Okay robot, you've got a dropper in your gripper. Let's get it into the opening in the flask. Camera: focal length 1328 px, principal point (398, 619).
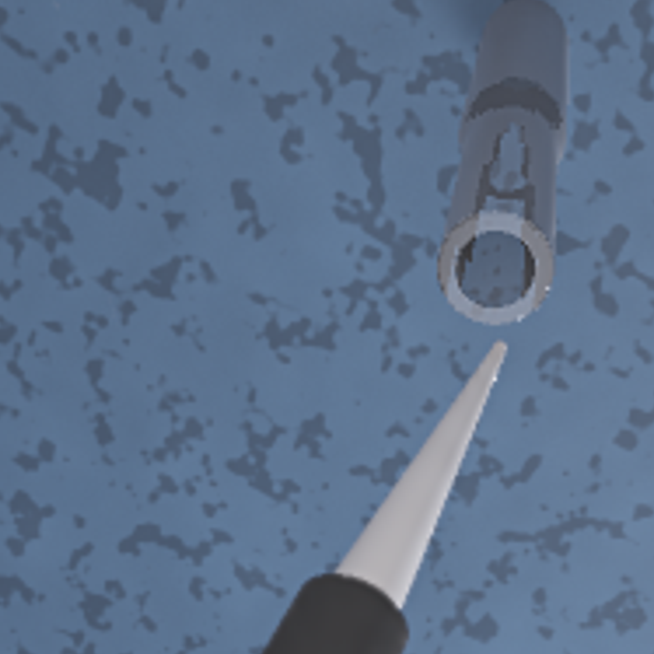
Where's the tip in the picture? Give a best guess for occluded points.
(500, 347)

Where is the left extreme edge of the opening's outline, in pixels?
(455, 265)

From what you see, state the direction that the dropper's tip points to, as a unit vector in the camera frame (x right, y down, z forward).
[0.35, -0.68, 0.64]

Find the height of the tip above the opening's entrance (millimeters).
6.4

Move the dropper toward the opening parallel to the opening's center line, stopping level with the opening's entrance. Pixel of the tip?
(502, 328)

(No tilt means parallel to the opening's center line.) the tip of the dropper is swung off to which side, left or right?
right

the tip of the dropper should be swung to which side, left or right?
left

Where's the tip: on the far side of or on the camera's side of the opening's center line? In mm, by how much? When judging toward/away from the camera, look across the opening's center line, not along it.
8.2 mm to the far side

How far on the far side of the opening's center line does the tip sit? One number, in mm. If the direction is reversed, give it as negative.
+8.2

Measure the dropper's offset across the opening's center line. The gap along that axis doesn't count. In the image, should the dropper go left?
Yes

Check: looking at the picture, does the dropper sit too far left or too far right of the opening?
Too far right

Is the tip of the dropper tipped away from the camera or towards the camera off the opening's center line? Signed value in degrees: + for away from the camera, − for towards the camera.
-12

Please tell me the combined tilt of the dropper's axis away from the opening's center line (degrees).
18
